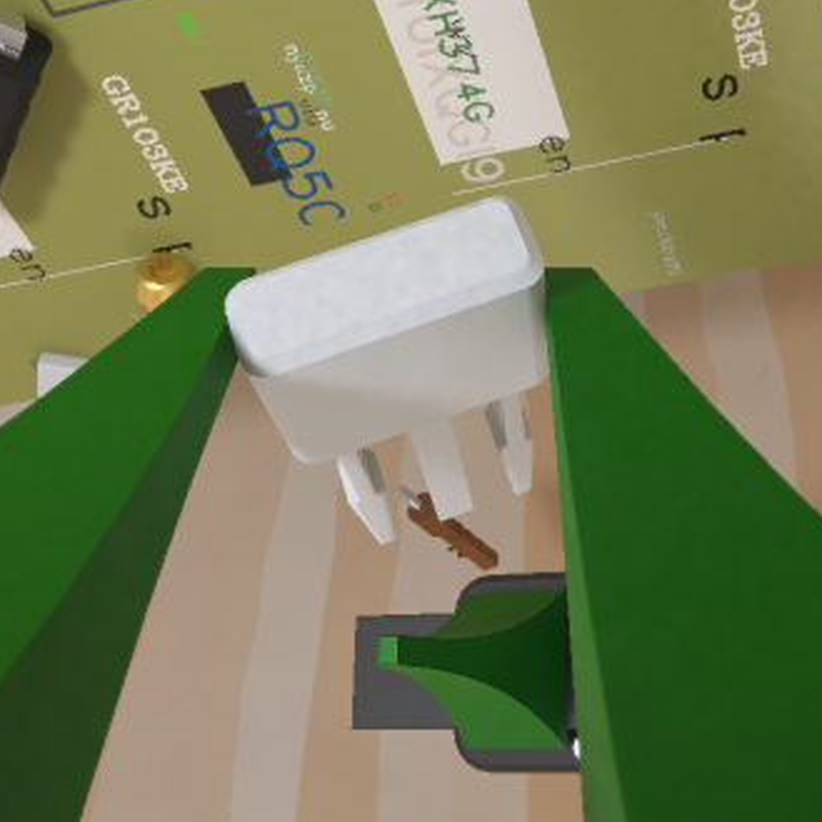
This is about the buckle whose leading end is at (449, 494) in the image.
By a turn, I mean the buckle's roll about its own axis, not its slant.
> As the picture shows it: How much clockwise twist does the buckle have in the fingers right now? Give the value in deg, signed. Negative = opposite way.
-20
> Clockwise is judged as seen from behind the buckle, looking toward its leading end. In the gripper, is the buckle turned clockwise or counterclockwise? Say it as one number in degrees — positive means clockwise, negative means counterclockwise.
-20
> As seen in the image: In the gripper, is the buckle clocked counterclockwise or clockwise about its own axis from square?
Counterclockwise
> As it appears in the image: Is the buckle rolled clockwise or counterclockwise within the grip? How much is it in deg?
Counterclockwise, 20°
